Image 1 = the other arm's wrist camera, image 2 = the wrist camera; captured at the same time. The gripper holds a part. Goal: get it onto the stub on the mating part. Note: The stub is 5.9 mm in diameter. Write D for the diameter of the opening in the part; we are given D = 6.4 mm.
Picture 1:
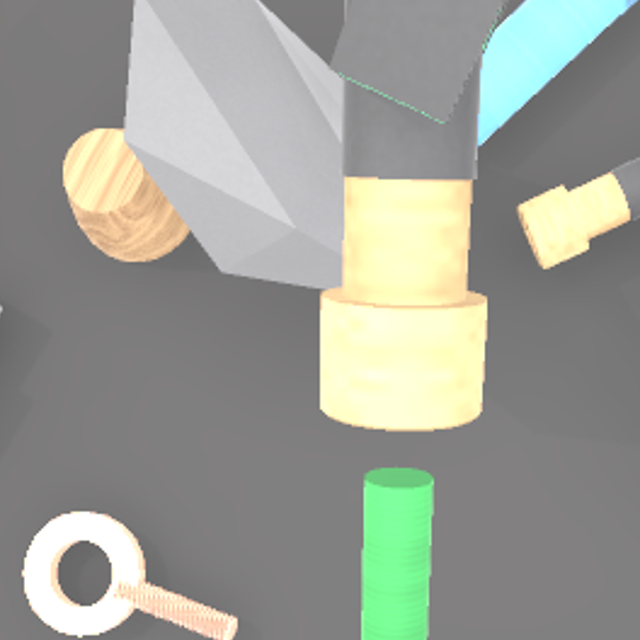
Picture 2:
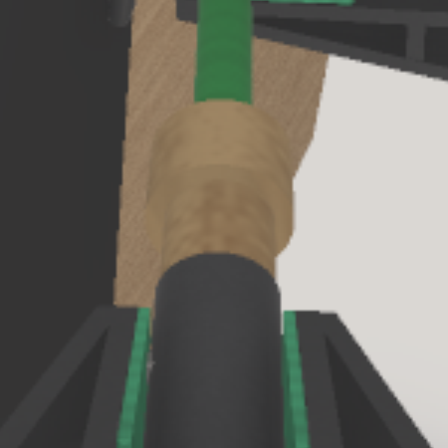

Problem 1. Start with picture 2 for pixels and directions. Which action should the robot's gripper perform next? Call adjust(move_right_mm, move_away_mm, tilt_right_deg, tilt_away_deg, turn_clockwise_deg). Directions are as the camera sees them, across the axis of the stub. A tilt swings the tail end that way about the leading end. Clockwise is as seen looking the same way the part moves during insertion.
adjust(0.0, -0.1, 0, 0, 0)
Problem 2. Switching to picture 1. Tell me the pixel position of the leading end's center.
(400, 410)
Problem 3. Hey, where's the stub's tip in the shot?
(398, 477)
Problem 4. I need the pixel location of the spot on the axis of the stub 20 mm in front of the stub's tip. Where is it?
(406, 240)
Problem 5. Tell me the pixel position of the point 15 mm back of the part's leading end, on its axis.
(406, 227)
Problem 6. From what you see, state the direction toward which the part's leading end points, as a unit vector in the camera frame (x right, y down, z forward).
[-0.03, 0.95, 0.30]
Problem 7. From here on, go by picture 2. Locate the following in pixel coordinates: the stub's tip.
(222, 114)
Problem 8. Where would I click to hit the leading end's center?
(221, 153)
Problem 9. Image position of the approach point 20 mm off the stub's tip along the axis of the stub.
(219, 257)
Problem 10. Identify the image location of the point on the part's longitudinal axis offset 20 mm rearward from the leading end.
(217, 307)
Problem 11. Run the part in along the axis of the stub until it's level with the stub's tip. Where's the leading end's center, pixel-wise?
(222, 115)
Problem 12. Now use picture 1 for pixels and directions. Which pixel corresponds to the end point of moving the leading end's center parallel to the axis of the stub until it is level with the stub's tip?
(398, 477)
